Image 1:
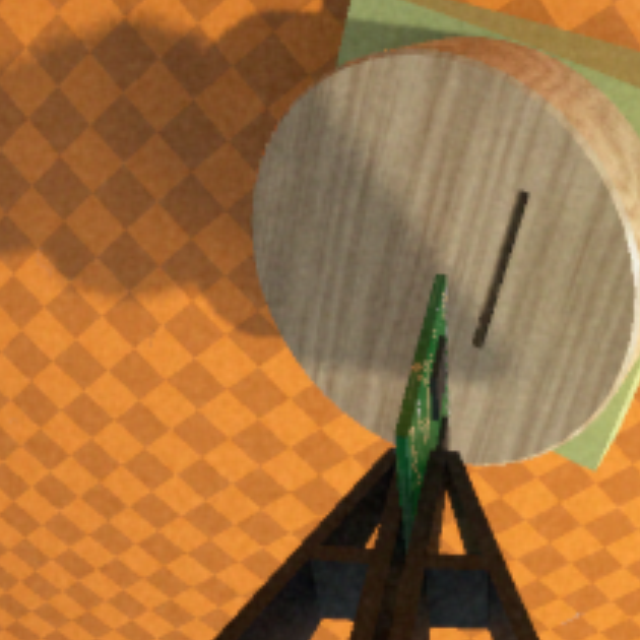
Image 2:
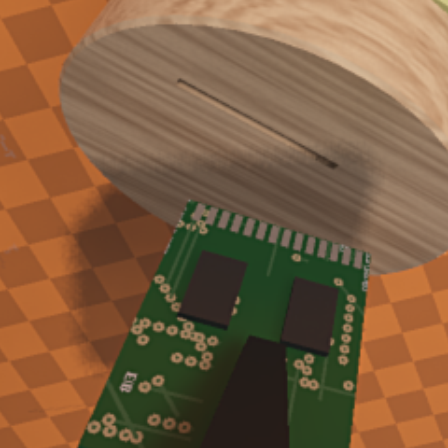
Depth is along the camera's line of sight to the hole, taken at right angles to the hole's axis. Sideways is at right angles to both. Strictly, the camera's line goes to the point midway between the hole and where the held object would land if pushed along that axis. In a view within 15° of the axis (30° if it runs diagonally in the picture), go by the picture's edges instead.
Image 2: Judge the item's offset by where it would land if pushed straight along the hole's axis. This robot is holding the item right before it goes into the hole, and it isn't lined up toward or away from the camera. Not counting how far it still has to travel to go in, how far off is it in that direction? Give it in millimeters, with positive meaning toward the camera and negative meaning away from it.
-2.6 mm
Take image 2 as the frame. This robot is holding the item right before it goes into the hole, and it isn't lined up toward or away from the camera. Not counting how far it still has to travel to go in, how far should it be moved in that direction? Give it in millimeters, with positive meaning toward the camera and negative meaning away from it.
+2.6 mm
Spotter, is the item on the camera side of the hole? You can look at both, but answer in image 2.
No
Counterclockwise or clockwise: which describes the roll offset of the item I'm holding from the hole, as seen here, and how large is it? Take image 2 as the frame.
Counterclockwise, 14.1°.
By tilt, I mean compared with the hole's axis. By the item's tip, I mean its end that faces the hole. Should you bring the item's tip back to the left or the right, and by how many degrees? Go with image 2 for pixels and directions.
The right, 3.6°
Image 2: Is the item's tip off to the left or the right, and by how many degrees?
The left, 3.6°
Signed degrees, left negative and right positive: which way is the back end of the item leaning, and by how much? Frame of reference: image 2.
+3.6°
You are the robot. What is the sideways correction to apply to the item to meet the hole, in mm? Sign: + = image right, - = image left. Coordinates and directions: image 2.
-9.9 mm
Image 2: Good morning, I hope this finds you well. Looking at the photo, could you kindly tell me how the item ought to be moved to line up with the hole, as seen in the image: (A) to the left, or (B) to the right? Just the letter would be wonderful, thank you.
A
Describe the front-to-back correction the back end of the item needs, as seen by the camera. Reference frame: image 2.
Leaning away from the camera
